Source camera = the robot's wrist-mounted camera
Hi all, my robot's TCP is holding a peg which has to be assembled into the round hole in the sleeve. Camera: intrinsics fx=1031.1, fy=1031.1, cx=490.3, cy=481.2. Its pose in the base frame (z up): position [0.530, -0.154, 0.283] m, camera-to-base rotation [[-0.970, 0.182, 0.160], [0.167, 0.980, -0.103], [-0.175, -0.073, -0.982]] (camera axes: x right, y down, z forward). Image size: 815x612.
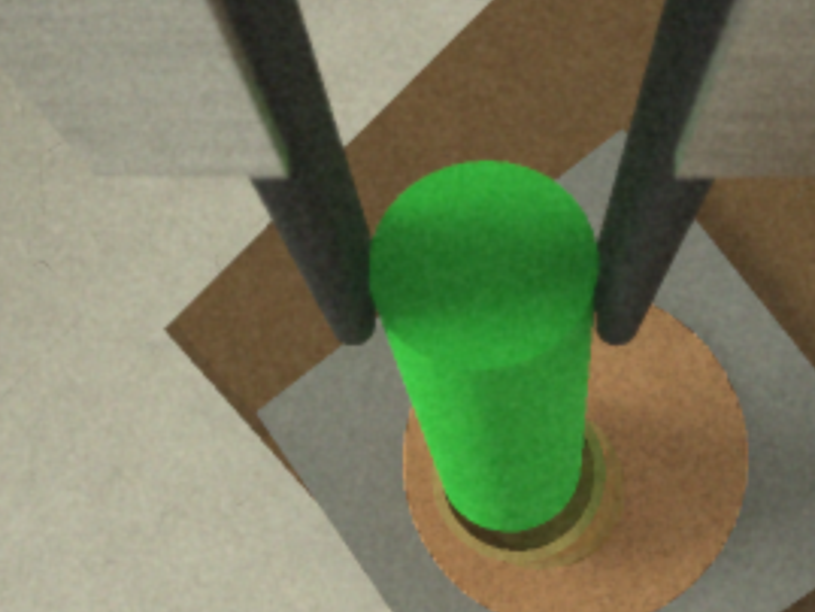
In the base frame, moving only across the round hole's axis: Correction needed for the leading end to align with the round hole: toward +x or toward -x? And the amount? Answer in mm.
+x, 0.3 mm
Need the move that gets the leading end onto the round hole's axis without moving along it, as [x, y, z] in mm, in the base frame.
[0.3, 1.6, 0.0]
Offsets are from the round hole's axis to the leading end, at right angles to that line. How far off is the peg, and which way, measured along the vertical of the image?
1.6 mm toward the top
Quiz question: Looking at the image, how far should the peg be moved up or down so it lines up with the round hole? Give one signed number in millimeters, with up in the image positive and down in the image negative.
-1.6 mm
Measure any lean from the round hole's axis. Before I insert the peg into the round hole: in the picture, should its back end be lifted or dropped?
Dropped
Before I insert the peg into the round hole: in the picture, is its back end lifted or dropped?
Lifted
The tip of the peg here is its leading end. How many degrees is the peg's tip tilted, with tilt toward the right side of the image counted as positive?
-7°
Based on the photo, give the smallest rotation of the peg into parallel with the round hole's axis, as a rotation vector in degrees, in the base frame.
[-11, 8, 0]
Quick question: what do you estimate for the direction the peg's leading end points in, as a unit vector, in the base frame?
[0.15, 0.18, -0.97]
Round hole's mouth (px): (517, 473)
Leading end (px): (509, 462)
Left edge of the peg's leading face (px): (439, 461)
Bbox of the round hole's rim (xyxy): [442, 397, 594, 551]
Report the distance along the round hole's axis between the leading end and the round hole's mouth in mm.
Hard to tell from nearly end-on: probably 0 to 20 mm. A side view would help.
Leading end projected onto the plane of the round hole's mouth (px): (517, 467)
